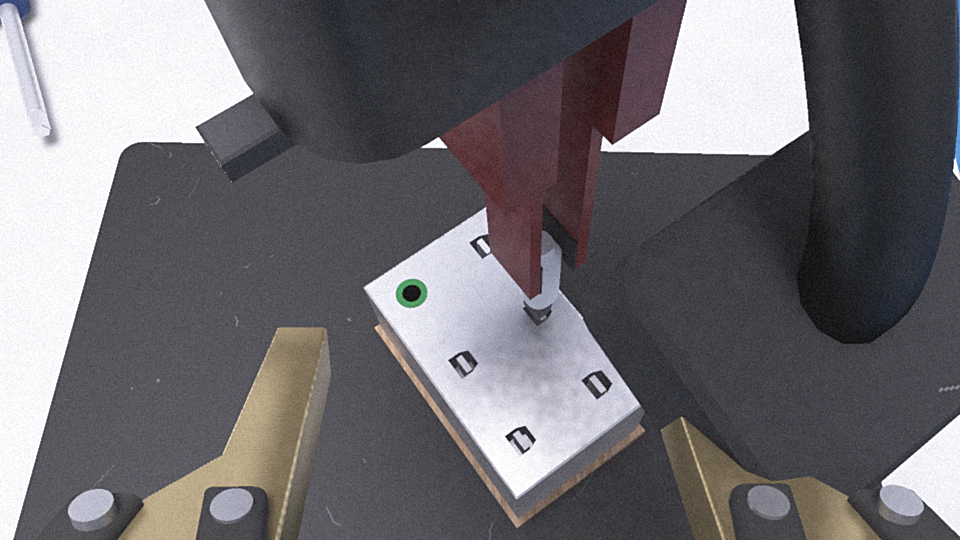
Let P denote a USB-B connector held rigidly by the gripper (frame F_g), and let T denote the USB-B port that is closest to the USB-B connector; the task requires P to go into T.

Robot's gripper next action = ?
It's lined up and straight, so guide it straight in.
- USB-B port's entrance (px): [538, 311]
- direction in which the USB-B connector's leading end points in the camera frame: [0.06, 0.43, 0.90]
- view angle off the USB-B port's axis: 23 degrees
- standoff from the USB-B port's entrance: 4.8 mm
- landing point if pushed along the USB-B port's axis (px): [538, 311]
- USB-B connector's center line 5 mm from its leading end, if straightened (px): [538, 300]
